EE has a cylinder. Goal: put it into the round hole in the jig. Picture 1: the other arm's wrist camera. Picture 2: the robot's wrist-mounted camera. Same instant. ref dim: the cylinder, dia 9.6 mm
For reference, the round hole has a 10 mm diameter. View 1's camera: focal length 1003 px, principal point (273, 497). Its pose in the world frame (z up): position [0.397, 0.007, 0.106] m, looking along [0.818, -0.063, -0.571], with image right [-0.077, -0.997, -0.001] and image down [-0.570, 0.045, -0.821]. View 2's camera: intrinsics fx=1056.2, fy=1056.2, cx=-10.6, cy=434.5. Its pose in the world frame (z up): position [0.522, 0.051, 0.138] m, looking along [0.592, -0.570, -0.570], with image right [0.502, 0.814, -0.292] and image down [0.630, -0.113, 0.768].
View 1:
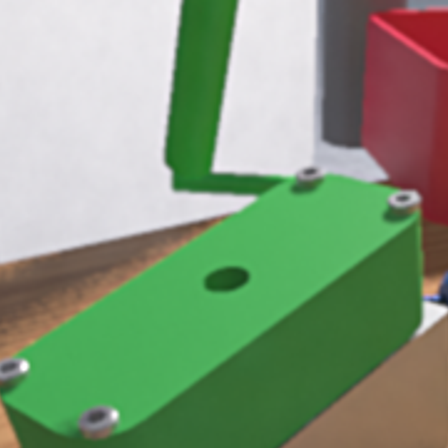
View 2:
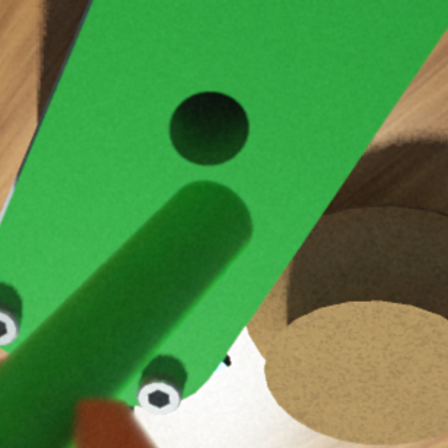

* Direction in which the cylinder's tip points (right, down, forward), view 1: [-0.18, 0.63, 0.76]
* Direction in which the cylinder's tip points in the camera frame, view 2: [0.55, -0.57, 0.61]
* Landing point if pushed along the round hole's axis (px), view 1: (212, 283)
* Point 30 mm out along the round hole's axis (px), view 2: (186, 254)
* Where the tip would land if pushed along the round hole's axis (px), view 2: (229, 117)
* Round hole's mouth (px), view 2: (208, 129)
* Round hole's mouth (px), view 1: (226, 279)
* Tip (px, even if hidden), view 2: (213, 218)
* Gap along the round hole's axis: 25.2 mm
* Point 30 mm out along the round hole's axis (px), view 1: (197, 137)
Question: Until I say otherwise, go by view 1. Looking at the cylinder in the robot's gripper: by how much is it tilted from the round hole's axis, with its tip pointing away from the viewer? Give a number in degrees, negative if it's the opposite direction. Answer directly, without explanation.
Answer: 10
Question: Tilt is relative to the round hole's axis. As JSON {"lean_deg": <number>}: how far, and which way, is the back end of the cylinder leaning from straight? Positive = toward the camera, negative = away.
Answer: {"lean_deg": 10}
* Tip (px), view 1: (187, 166)
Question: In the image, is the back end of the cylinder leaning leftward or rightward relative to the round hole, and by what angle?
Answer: Rightward, 18°
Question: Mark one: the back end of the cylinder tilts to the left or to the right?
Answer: right
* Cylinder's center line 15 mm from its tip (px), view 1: (197, 91)
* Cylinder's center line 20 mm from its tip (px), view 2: (125, 312)
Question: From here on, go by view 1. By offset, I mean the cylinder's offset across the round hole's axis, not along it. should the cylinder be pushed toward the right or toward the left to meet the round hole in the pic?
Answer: toward the right
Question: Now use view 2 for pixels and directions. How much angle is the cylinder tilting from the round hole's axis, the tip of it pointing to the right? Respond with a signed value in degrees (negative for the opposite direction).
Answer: 20
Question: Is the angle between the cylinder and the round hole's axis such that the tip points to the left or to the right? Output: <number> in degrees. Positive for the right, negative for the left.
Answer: 20
